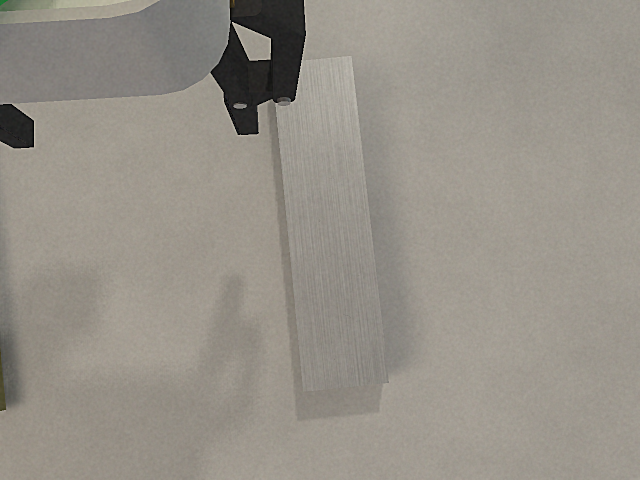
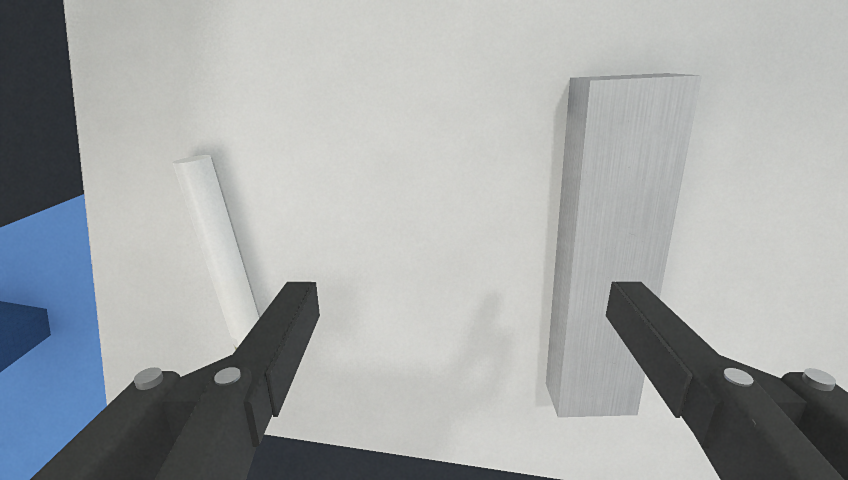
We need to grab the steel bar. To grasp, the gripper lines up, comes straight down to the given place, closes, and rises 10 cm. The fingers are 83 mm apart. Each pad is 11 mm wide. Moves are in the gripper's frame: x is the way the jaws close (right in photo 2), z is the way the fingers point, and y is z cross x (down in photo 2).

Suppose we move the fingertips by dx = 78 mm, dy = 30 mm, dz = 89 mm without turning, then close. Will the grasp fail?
No

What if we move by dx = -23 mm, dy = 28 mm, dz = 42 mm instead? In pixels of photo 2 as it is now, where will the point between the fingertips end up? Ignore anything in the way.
[395, 306]

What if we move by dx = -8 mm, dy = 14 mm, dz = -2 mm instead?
[433, 345]

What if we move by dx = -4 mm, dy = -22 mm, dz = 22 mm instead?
[447, 201]

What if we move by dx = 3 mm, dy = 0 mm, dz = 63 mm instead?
[458, 221]

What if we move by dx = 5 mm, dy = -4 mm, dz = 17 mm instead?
[474, 260]

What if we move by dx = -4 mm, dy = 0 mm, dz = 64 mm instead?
[442, 220]

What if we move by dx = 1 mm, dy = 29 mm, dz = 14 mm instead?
[459, 353]
